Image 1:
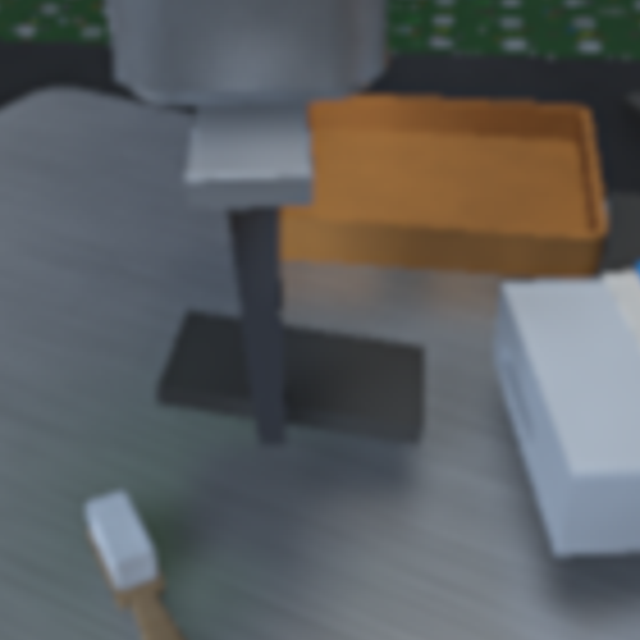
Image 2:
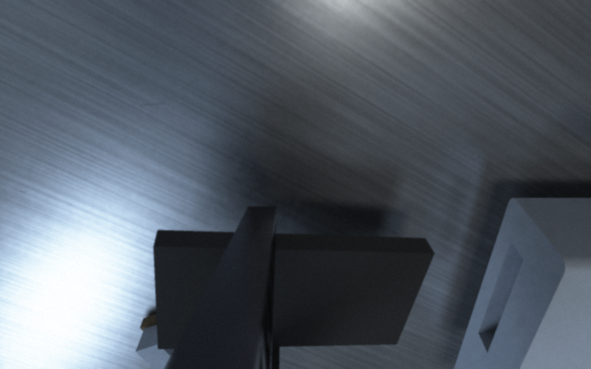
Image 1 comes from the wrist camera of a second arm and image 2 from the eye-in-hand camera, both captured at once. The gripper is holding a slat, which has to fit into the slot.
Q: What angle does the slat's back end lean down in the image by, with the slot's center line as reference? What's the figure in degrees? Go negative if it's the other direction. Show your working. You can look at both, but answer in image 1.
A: Tip at (423, 393)
50 mm back along its center line: (235, 364)
If it were straight, that would be at (232, 400)
The difference has a component of 36.2 px up in the image
At about 3.82 px/mm, that's 36.2 / 3.82 = 9.5 mm
Its back end leans asin(9.5 / 50) = 11° that way, so its tip points down in the image
Answer: -11
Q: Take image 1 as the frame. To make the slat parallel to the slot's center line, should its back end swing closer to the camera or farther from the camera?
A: closer
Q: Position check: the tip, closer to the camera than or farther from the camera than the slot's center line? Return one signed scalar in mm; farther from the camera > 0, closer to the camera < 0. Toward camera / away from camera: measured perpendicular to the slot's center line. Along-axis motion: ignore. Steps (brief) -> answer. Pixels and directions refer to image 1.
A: Image 1: tip at (423, 393), slot at (516, 391)
Image 2: tip at (410, 294), slot at (498, 300)
Let g be the gap along the axis, d the offset away from image 1's camera, and s the offset downward in image 1
s ≈ -0.6 mm
In image 1 it looks 24.1 mm out along the axis: 0.98 g + 0.22 d = 24.1
In image 2 it looks -1.6 mm across the axis (down is positive): -0.99 d - 0.15 s = -1.6
Solving: g = 24.2 mm, d = 1.7 mm
Answer: 1.7
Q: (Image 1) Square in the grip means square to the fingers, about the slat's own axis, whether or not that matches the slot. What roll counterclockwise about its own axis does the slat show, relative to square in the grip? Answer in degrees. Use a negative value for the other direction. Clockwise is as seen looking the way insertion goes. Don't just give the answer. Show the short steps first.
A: Across its tip, its midline runs from (421, 401) to (425, 384)
Square in the fingers, that would run from (421, 402) to (425, 384)
So it's rolled about 1° clockwise
Answer: -1
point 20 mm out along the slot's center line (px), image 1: (440, 394)
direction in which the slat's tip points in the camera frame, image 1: [0.99, 0.15, -0.02]
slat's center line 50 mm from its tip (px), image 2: (227, 293)
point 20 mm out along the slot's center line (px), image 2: (426, 300)
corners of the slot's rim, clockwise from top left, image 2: (510, 241), (523, 259), (487, 353), (478, 332)
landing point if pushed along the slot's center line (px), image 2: (499, 294)
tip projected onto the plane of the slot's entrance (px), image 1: (515, 389)
